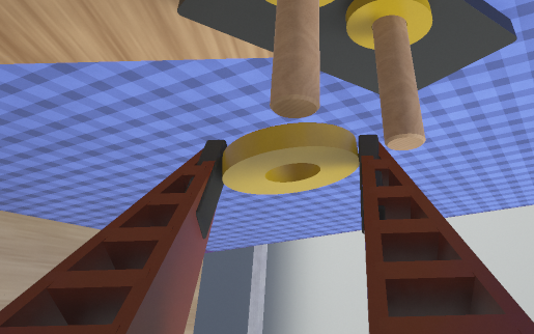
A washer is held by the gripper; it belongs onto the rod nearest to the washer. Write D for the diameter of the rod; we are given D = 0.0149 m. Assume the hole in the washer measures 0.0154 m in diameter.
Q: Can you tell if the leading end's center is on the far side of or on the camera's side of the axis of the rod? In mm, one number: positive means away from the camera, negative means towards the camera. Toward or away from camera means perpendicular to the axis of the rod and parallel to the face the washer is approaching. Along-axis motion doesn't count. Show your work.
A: Leading end at (291, 150), rod at (295, 109)
Gap along the axis ≈ 11.4 mm
Pushed straight on, it lands at (292, 113)
Its miss has a component of 4.8 px away from the camera
Scale that way ≈ 1.46 px/mm
Offset = 4.8 / 1.46 = 3.3 mm
Answer: 3.3

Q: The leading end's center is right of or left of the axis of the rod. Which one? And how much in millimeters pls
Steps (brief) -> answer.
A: Leading end at (291, 150), rod at (295, 109)
Gap along the axis ≈ 11.4 mm
Pushed straight on, it lands at (292, 113)
Its miss has a component of 2.4 px left
Scale that way ≈ 3.36 px/mm
Offset = 2.4 / 3.36 = 0.7 mm
Answer: 0.7 mm left

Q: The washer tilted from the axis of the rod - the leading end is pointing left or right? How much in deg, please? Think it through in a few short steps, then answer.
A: Leading end at (291, 150)
10 mm back along its center line: (294, 186)
If it were straight, that would be at (290, 186)
The difference has a component of 4.1 px right
At about 3.7 px/mm, that's 4.1 / 3.7 = 1.1 mm
Its back end leans asin(1.1 / 10) = 6° that way, so its leading end points left
Answer: 6 degrees left

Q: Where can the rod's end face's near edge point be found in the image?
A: (295, 98)

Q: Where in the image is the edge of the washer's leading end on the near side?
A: (291, 122)
